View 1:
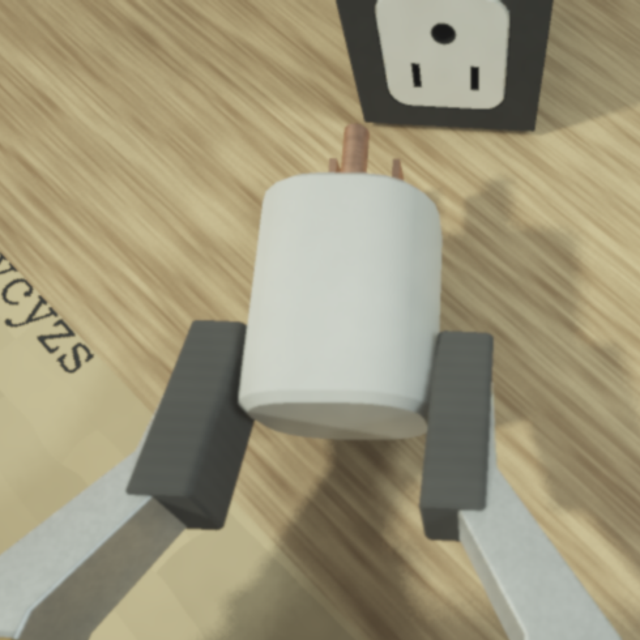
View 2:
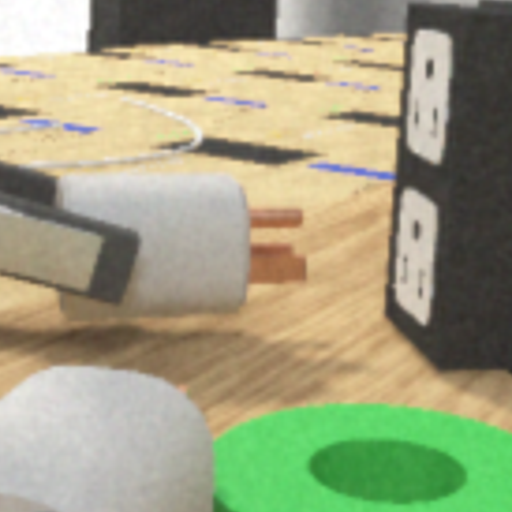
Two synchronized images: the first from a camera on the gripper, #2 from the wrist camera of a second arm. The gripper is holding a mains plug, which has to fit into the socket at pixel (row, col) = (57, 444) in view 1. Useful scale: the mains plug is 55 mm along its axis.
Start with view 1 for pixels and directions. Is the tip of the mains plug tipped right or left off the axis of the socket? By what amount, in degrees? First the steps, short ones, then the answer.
Tip at [363, 150]
50 mm back along its center line: [345, 393]
If it were straight, that would be at [332, 391]
The difference has a component of 12.7 px right
At about 5.9 px/mm, that's 12.7 / 5.9 = 2.2 mm
Its back end leans asin(2.2 / 50) = 3° that way, so its tip points left
Final answer: left, 3°

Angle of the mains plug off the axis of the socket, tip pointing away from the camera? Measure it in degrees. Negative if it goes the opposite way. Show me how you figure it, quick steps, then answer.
Tip at [363, 150]
50 mm back along its center line: [345, 393]
If it were straight, that would be at [332, 391]
The difference has a component of 0.8 px away from the camera
At about 1.58 px/mm, that's 0.8 / 1.58 = 0.5 mm
Its back end leans asin(0.5 / 50) = 1° that way, so its tip points toward the camera
Final answer: -1
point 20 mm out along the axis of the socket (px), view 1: [438, 136]
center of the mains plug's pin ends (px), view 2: [299, 241]
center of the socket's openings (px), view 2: [414, 255]
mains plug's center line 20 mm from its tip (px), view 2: [216, 243]
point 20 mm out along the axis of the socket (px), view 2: [331, 255]
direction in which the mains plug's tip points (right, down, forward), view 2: [0.95, -0.02, 0.33]
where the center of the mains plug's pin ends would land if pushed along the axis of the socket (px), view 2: [395, 241]
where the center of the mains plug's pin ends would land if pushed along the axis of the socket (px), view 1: [375, 55]
